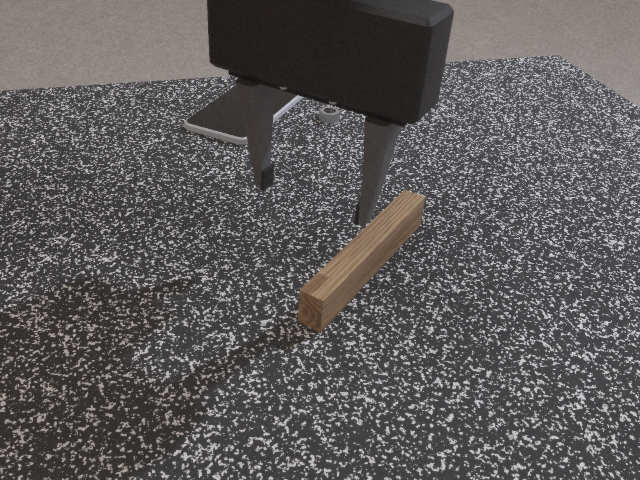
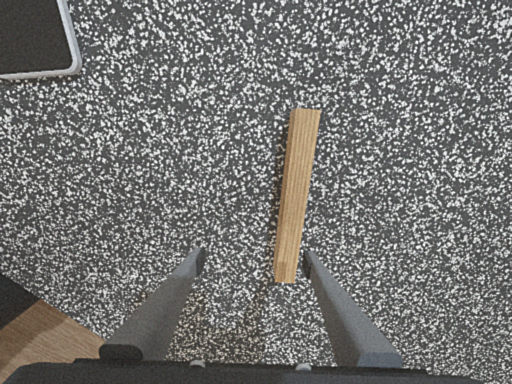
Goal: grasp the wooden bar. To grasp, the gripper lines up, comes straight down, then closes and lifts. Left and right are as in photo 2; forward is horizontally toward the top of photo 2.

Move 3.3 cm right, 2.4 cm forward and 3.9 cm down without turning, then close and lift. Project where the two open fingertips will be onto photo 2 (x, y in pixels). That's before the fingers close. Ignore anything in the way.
(252, 205) and (333, 207)

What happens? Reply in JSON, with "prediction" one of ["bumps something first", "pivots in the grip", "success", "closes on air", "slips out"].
{"prediction": "success"}

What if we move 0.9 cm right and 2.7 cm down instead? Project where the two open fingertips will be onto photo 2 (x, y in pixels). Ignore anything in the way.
(223, 236) and (306, 239)

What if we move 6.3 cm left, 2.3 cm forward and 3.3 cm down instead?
(139, 208) and (221, 211)

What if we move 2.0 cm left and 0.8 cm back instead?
(179, 263) and (274, 266)

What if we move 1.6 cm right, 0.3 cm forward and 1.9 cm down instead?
(230, 238) and (317, 241)

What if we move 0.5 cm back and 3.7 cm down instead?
(215, 235) and (293, 238)

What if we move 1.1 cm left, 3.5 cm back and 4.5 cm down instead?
(207, 259) and (279, 261)

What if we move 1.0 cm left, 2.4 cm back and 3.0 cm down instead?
(204, 259) and (283, 261)
